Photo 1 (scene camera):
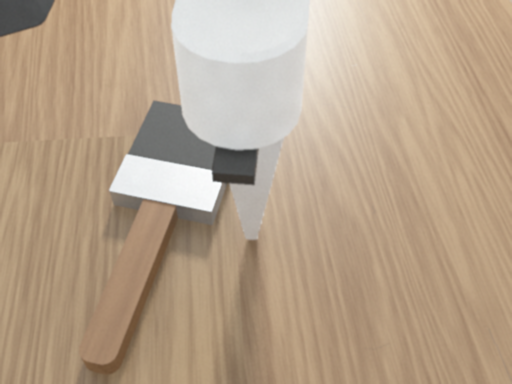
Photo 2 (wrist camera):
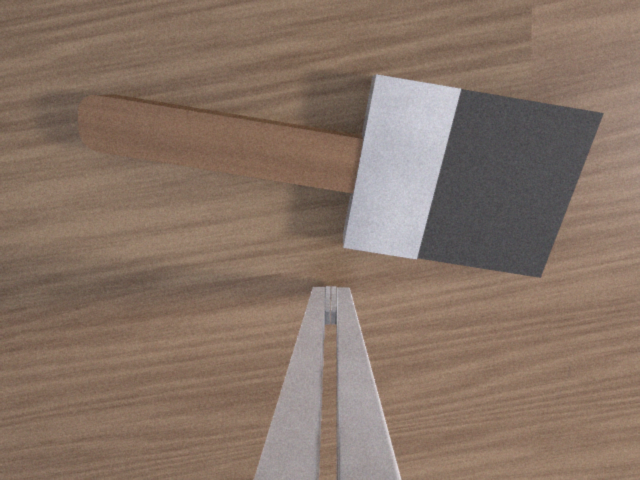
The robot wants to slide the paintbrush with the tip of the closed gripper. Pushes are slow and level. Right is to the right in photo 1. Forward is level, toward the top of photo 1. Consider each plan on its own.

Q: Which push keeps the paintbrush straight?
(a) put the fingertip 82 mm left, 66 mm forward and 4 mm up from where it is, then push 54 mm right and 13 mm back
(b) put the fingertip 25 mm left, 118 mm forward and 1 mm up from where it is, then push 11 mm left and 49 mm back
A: (b)

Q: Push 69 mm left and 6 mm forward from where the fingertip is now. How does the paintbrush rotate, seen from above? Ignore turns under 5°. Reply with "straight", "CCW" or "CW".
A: CW

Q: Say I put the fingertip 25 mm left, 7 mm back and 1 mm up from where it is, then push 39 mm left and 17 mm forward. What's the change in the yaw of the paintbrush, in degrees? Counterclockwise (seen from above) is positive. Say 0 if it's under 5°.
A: -19

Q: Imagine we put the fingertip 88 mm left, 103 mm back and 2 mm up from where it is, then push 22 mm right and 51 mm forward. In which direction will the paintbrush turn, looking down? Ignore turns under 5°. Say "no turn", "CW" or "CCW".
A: no turn

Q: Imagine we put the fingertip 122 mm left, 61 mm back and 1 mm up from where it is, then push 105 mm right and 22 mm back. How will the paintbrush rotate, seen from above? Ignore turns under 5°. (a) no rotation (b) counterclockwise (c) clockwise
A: b

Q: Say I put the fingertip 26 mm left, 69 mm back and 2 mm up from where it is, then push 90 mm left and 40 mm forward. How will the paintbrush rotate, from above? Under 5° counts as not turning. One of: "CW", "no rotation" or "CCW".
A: CW

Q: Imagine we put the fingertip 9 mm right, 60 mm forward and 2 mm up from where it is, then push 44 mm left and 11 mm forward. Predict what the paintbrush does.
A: It slides, and turns counterclockwise by about 15° (seen from above).

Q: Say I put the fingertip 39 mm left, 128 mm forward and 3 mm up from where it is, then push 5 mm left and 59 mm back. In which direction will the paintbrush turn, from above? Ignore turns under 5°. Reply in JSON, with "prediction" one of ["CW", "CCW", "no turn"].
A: {"prediction": "no turn"}

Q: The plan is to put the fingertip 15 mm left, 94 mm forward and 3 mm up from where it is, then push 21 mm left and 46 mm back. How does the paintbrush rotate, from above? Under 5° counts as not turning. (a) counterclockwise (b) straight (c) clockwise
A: b

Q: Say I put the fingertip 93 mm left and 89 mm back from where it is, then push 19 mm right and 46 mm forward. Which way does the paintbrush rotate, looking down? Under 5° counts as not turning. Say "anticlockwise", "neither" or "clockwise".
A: neither
